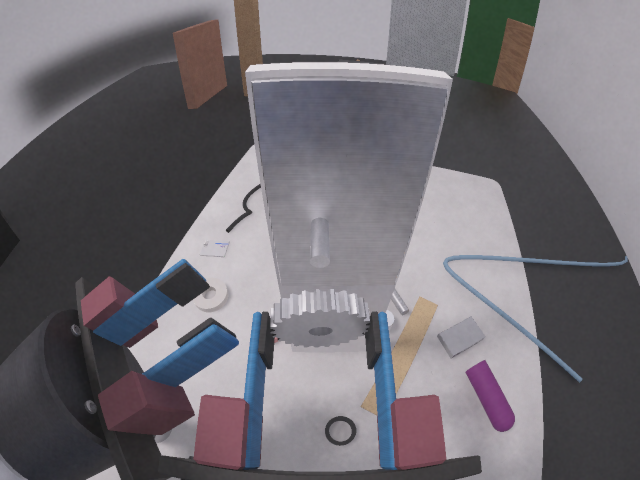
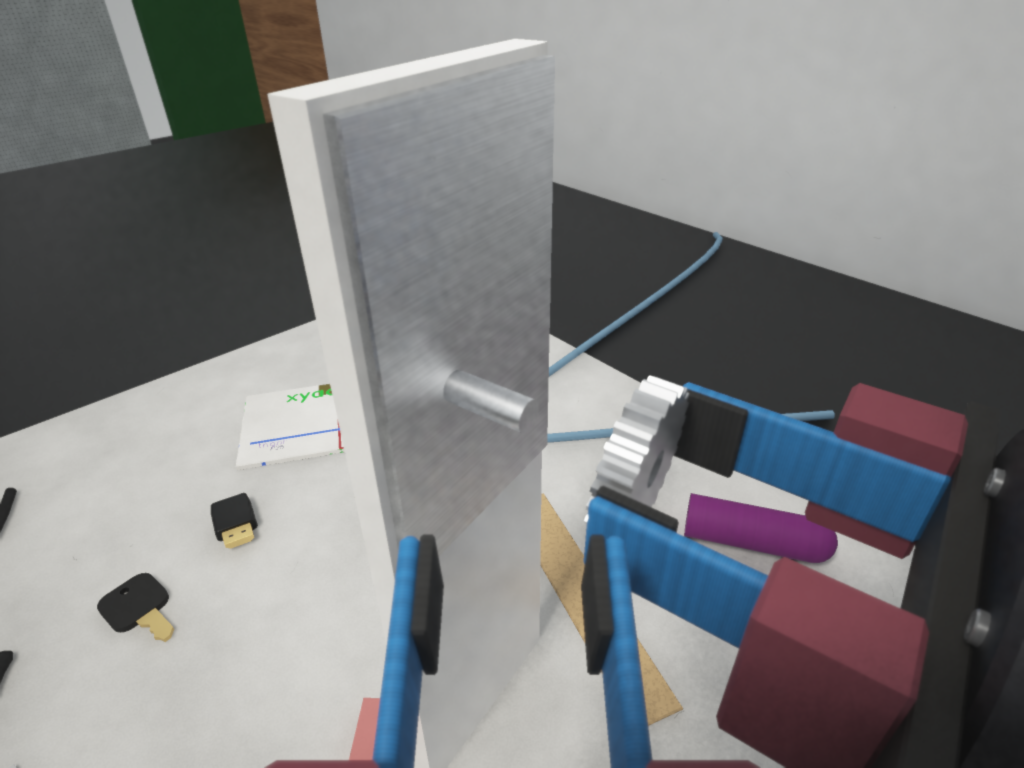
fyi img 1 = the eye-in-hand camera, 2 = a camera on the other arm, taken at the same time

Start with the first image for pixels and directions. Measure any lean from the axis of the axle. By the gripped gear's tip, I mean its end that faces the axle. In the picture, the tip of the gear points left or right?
left
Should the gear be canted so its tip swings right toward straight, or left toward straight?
Right
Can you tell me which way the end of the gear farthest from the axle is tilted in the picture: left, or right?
Right
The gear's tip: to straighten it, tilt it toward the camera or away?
Away, by 3°.
